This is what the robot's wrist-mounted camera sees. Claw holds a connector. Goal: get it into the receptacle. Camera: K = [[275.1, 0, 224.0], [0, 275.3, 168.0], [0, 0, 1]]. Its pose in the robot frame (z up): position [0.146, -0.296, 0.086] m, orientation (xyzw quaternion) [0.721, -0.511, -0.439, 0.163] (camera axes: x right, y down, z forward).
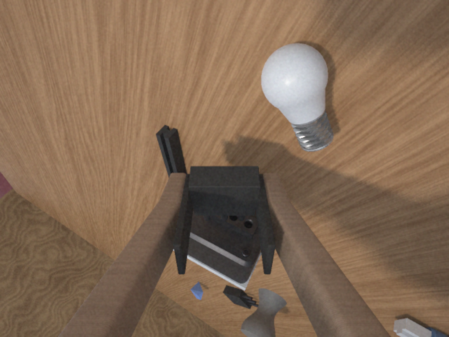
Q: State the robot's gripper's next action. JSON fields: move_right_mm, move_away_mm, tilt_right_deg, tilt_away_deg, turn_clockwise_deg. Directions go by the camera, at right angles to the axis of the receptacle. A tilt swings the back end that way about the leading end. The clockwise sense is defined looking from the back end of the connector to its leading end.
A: {"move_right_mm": 4.4, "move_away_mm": 4.0, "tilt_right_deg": 2, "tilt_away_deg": 5, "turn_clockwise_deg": 28}
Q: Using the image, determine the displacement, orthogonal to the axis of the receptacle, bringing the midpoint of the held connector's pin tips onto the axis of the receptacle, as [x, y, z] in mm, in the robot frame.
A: [0.1, -2.7, -5.3]
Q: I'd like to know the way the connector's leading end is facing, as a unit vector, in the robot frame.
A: [-0.99, -0.06, -0.09]
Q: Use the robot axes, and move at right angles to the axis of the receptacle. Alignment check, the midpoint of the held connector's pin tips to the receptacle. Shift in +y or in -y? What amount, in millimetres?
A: -y, 2.7 mm
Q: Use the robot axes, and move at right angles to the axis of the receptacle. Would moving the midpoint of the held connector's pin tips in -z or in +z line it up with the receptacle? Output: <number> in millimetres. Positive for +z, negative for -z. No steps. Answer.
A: -5.3
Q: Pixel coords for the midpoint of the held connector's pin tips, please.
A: (224, 217)
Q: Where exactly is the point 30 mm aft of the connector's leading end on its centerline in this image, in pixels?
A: (224, 185)
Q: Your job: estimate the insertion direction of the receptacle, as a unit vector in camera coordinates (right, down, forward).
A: [-0.05, 0.61, 0.79]
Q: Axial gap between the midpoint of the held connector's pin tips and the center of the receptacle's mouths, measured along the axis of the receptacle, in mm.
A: 4.8 mm
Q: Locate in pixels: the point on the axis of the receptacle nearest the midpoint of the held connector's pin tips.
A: (234, 211)
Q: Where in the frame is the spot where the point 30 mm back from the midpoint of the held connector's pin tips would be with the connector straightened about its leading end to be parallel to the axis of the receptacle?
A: (228, 180)
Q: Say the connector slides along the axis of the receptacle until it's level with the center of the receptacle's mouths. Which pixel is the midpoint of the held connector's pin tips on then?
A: (224, 222)
